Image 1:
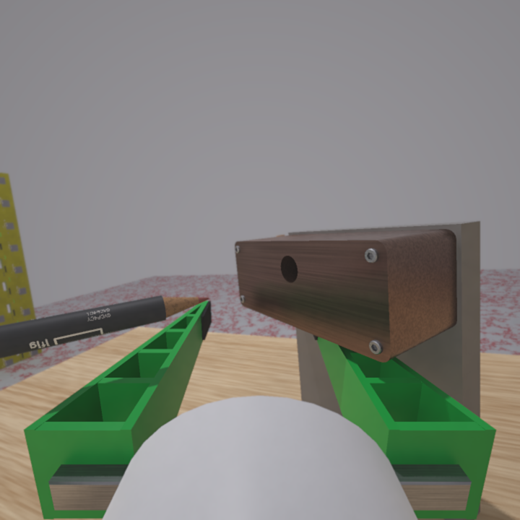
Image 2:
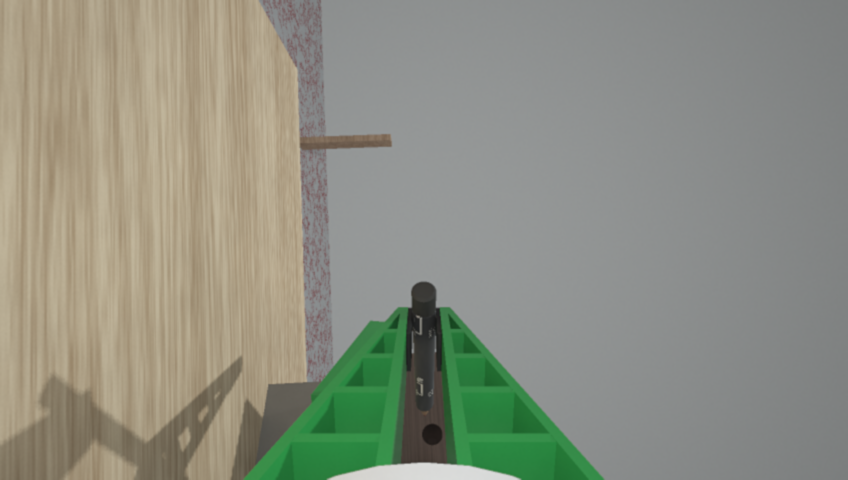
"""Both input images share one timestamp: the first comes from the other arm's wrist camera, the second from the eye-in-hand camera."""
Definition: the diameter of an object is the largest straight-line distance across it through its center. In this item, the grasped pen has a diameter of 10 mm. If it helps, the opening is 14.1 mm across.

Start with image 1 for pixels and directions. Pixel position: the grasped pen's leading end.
x=208, y=298

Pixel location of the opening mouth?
x=288, y=269

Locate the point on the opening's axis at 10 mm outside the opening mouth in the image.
x=272, y=272

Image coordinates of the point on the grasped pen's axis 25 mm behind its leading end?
x=146, y=311

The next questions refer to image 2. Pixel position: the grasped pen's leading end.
x=424, y=415

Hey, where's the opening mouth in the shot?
x=432, y=434

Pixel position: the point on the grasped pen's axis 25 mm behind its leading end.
x=424, y=398

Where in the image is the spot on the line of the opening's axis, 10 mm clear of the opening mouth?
x=432, y=429

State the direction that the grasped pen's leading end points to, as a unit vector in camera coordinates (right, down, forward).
[0.00, 0.66, 0.75]

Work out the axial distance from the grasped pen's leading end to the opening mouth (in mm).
45.0

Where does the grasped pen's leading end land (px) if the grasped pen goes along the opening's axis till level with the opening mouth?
x=424, y=437

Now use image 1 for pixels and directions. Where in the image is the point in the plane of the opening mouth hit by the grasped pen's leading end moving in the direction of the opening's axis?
x=291, y=279

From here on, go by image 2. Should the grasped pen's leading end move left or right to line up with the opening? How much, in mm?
5.2 mm right

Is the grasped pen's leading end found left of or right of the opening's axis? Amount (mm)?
5.2 mm left

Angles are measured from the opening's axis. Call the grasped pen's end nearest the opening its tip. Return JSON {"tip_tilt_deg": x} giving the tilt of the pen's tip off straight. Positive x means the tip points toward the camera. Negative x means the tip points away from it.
{"tip_tilt_deg": 2.7}

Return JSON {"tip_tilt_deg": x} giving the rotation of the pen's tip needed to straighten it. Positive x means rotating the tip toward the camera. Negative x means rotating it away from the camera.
{"tip_tilt_deg": -2.7}

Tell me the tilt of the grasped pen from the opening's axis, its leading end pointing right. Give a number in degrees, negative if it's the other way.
0.3

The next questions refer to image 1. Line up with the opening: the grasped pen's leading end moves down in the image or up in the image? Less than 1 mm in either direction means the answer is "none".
up

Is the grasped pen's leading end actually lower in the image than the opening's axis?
yes

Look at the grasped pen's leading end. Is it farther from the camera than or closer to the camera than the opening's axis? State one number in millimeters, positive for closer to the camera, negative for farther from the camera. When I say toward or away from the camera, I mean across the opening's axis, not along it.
0.6
